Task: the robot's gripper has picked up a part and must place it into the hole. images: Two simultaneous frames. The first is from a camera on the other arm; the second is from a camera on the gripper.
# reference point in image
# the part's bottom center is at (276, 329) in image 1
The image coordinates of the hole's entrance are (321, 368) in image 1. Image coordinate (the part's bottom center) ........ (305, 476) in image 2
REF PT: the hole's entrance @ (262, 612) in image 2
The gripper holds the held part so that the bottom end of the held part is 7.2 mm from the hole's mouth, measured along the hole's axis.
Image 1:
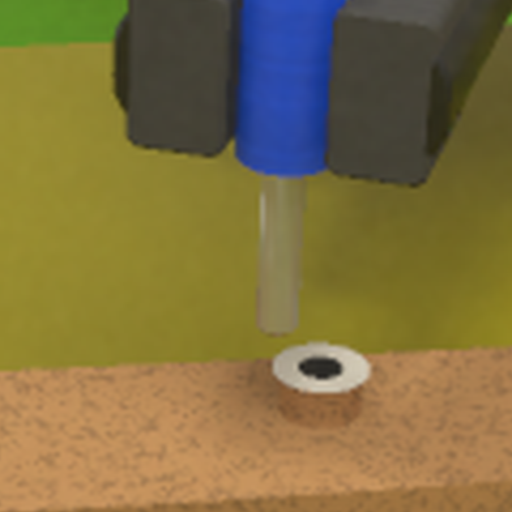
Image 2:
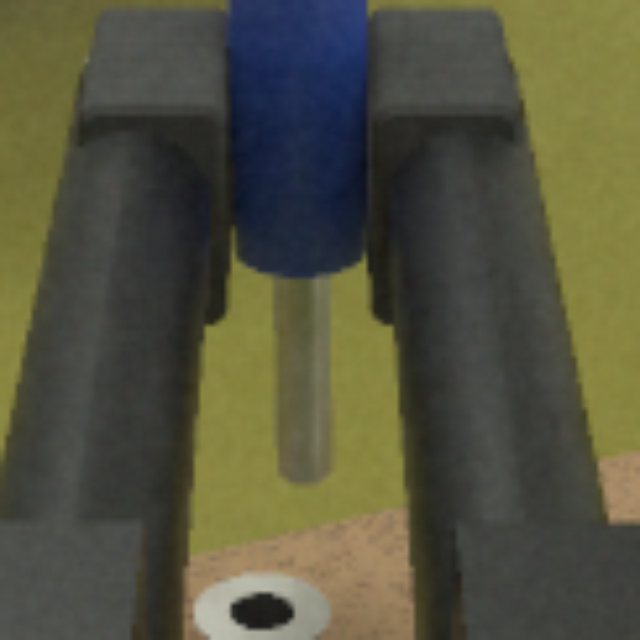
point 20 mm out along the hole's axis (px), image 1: (330, 182)
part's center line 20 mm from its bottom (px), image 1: (286, 134)
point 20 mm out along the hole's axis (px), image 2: (260, 362)
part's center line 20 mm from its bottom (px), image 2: (300, 223)
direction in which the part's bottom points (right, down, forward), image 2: [0.02, 0.92, 0.38]
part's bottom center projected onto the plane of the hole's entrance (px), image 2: (305, 561)
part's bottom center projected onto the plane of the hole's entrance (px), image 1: (274, 395)

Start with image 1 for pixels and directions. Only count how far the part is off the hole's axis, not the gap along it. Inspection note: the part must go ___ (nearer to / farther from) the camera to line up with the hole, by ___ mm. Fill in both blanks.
Farther from, 5.6 mm

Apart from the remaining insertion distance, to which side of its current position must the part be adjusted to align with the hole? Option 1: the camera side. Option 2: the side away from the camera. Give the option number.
2
